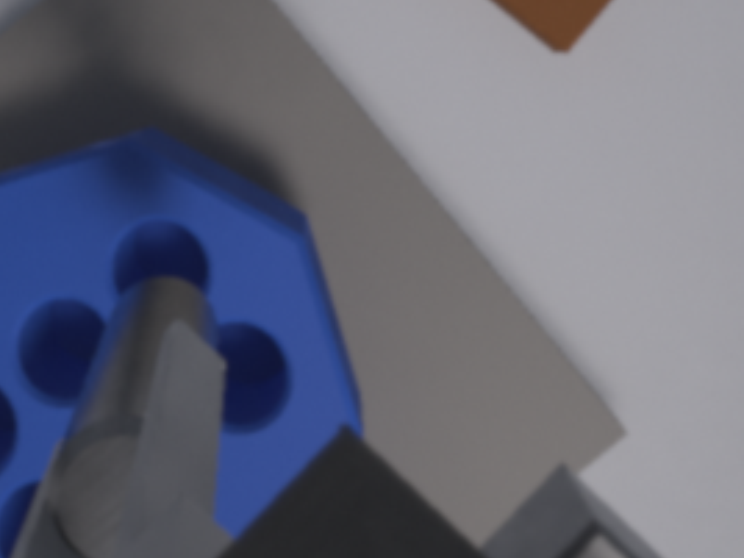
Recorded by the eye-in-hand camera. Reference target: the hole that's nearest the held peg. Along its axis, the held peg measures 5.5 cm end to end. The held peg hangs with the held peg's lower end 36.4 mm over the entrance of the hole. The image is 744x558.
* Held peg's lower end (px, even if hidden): (164, 327)
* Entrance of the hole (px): (158, 271)
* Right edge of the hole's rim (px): (207, 272)
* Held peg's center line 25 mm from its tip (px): (149, 390)
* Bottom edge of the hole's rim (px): (157, 322)
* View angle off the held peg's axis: 25.8 deg
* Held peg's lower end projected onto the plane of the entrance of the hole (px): (193, 276)

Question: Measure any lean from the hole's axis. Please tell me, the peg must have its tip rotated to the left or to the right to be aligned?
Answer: To the right.

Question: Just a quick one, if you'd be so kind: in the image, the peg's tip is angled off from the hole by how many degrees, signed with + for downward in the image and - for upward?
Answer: -5.6°

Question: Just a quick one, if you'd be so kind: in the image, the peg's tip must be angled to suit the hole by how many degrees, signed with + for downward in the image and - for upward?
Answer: +5.6°
